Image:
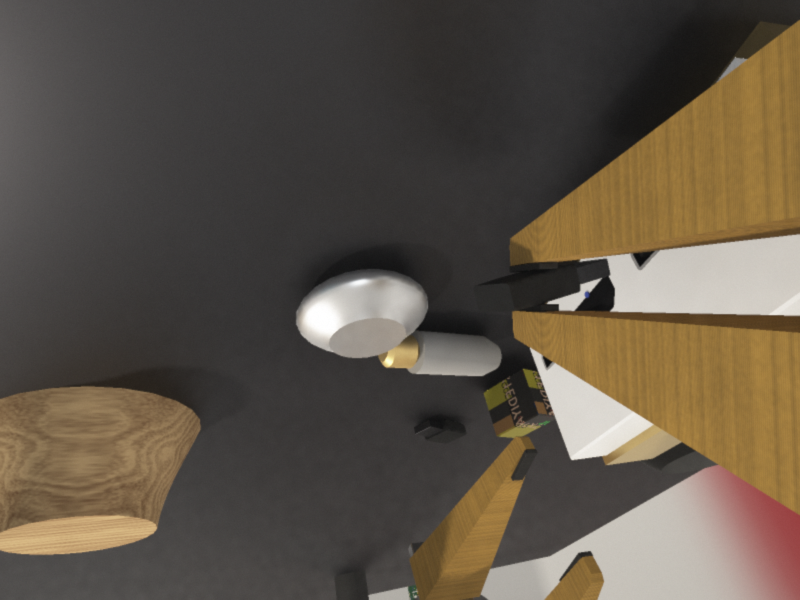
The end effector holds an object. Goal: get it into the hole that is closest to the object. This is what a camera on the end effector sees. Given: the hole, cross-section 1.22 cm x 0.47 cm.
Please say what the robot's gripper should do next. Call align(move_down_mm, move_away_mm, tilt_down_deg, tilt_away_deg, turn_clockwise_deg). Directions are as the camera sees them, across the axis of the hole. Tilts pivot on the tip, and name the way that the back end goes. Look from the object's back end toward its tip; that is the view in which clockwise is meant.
align(-5.6, -2.0, -12, 6, -35)

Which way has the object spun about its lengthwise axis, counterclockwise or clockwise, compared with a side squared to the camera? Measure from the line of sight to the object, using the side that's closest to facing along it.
Clockwise

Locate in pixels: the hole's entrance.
x=649, y=246

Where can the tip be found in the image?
x=593, y=268

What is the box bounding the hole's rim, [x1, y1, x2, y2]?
[632, 224, 667, 267]

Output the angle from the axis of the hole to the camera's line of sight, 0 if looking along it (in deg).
48°

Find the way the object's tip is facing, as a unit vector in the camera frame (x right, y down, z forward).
[0.90, -0.25, 0.35]

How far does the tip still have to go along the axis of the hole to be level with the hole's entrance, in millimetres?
16.0 mm

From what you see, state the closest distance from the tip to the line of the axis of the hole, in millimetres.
5.9 mm

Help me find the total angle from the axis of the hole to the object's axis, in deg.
13°
